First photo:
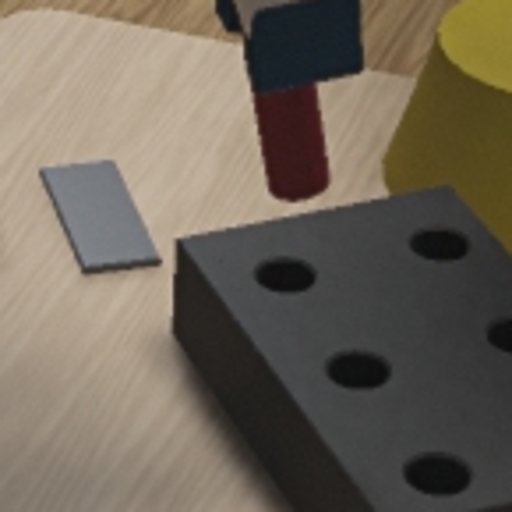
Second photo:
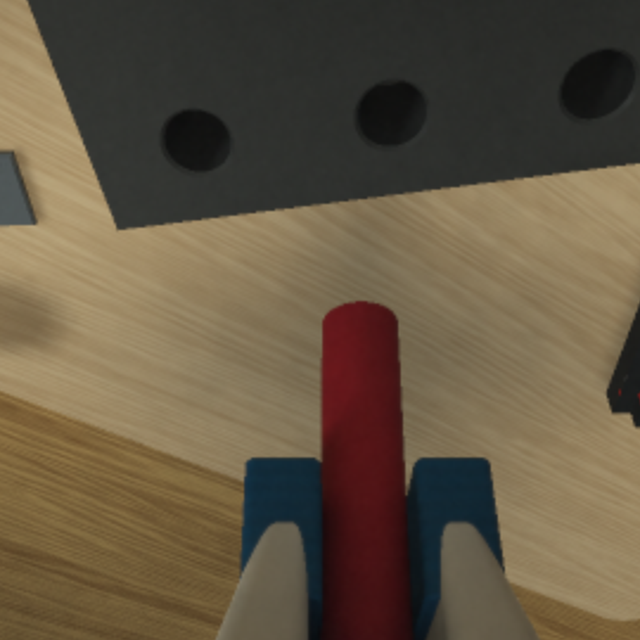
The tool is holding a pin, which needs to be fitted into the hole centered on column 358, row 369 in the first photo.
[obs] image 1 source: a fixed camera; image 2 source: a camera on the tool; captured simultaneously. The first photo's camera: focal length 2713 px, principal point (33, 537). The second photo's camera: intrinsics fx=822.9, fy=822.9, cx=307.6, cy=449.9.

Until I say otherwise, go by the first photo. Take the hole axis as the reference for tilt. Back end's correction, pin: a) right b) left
a

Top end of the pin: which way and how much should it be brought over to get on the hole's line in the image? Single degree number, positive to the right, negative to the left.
11°

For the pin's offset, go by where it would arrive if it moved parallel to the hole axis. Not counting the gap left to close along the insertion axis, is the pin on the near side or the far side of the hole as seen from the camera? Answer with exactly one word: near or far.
far

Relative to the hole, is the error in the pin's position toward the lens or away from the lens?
Away from the lens
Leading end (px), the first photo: (299, 183)
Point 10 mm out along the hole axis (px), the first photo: (361, 329)
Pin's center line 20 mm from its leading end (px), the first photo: (285, 97)
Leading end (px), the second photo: (359, 325)
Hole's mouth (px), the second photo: (392, 116)
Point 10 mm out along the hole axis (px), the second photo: (395, 145)
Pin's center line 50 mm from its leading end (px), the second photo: (366, 622)
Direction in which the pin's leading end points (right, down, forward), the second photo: [0.01, -0.89, 0.46]
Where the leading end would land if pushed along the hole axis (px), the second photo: (352, 181)
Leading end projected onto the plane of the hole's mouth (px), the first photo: (286, 357)

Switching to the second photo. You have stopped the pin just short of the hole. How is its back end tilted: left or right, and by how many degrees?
Left, 2°

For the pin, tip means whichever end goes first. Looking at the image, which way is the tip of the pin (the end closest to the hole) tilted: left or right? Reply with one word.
right
